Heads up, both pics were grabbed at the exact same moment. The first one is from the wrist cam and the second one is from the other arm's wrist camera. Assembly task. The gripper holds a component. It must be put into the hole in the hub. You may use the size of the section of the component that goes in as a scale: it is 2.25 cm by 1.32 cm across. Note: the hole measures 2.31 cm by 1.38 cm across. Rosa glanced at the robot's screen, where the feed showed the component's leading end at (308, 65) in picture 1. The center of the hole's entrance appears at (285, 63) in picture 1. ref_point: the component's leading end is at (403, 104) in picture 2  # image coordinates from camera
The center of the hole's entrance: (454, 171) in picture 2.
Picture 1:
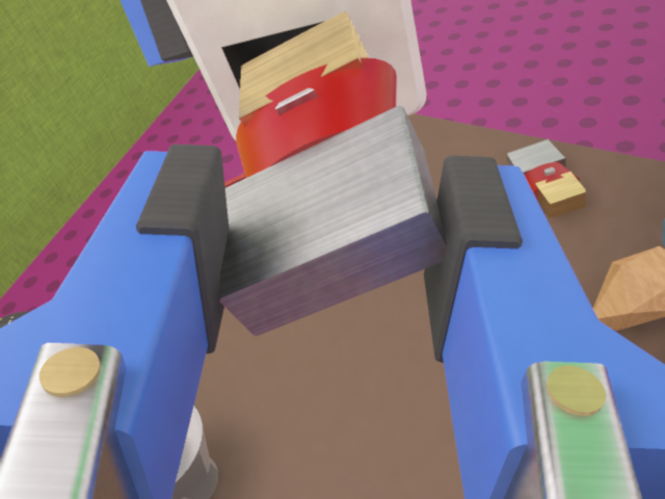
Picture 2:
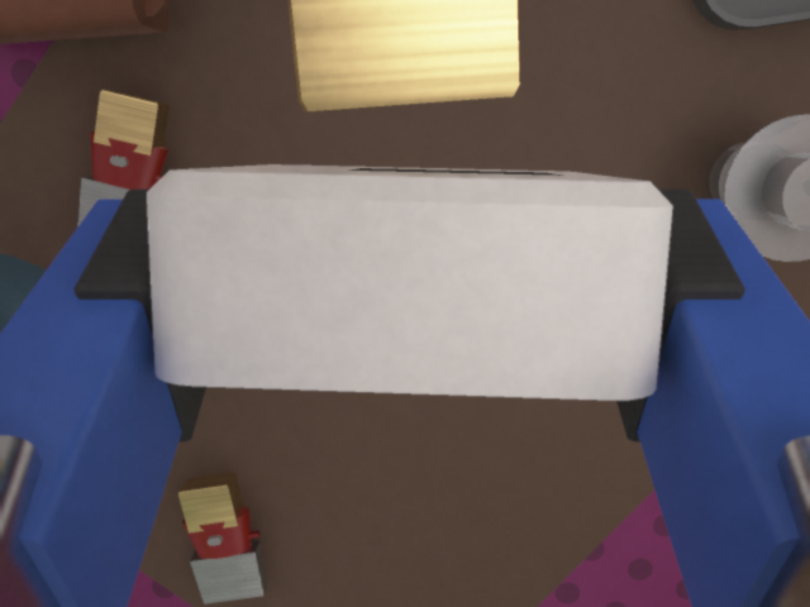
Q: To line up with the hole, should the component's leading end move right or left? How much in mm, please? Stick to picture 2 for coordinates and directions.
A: 6.0 mm right
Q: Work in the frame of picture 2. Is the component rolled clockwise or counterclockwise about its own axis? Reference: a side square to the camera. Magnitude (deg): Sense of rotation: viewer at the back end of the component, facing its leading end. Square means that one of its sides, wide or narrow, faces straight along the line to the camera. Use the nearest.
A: 9.2 degrees counterclockwise
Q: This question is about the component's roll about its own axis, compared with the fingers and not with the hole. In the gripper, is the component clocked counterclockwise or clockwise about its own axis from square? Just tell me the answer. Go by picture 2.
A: Counterclockwise
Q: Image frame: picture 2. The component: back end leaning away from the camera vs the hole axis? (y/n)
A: No
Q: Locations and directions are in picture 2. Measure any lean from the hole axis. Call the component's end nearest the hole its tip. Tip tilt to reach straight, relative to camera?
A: 4.1° toward the camera.
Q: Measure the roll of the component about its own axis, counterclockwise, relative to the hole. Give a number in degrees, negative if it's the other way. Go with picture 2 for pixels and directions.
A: +11.9
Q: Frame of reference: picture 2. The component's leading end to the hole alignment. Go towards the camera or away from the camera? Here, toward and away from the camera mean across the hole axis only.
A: Away
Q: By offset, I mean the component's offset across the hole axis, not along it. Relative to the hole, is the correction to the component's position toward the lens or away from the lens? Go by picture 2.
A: Away from the lens
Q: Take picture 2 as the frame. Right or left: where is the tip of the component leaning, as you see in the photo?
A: right
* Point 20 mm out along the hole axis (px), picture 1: (281, 121)
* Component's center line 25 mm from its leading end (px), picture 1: (317, 135)
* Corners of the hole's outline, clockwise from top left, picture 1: (221, 47), (330, 19), (346, 78), (245, 102)
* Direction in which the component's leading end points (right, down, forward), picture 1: [-0.09, -0.68, 0.73]
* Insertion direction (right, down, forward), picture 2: [-0.02, 0.98, 0.19]
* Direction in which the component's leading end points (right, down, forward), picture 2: [0.07, 0.96, 0.26]
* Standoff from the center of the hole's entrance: 7.3 mm
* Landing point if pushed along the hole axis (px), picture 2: (401, 170)
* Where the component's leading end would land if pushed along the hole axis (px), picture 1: (309, 45)
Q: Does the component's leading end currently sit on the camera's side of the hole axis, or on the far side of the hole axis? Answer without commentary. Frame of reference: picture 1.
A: Camera's side
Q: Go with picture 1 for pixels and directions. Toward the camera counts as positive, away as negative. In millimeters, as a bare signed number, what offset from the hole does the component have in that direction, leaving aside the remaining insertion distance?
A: 4.4
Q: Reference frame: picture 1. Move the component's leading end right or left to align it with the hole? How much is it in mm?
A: 4.7 mm left
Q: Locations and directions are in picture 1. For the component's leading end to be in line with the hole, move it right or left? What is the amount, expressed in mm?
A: 4.7 mm left
